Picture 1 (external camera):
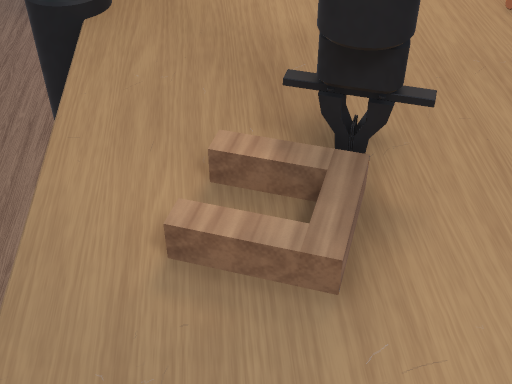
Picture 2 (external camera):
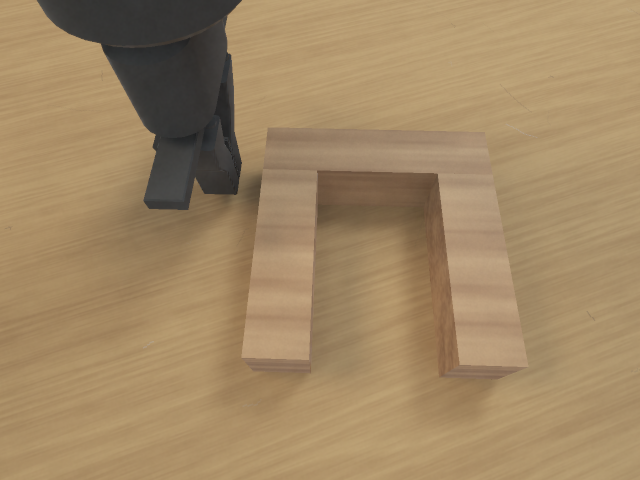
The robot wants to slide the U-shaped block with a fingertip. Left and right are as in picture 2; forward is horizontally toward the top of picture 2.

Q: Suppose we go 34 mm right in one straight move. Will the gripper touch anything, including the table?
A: Yes.
